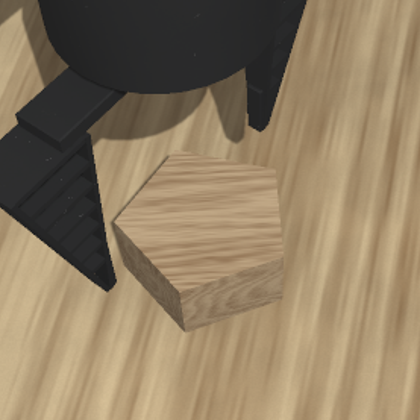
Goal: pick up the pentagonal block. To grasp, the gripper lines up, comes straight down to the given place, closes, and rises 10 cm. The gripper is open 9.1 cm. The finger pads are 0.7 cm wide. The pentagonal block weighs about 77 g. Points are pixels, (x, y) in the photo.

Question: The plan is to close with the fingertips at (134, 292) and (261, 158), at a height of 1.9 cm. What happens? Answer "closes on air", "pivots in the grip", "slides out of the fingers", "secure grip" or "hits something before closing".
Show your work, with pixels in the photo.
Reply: Way in: clear.
The fingers overlap it by 1.6 cm from their tips.
Width at the pads: 6.3 cm
Once gripped, the pads press on it about 20° from head-on.
Weight: about 77 g
Center of mass: (207, 239), 0.8 cm horizontally from the middle of where it's gripped
The pads can hold that.
Answer: secure grip
